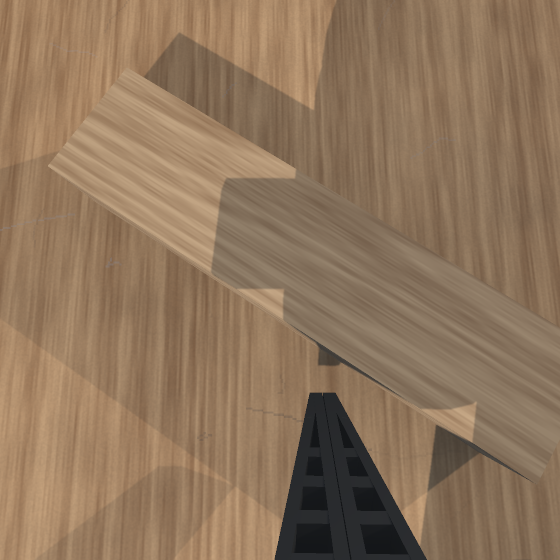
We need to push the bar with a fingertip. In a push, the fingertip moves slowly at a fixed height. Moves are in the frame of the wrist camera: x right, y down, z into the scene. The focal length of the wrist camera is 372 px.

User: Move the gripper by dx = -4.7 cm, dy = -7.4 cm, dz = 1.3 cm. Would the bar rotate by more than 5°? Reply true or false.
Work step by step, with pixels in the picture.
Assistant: The push goes from (321, 418) to (155, 151).
In the picture, it goes mostly up.
The center of mass is at (308, 265). Projected to the push's height, it's at (309, 260).
The push's line passes left of the center of mass.
Pushing up, left of the center of mass, turns it clockwise.
Answer: true
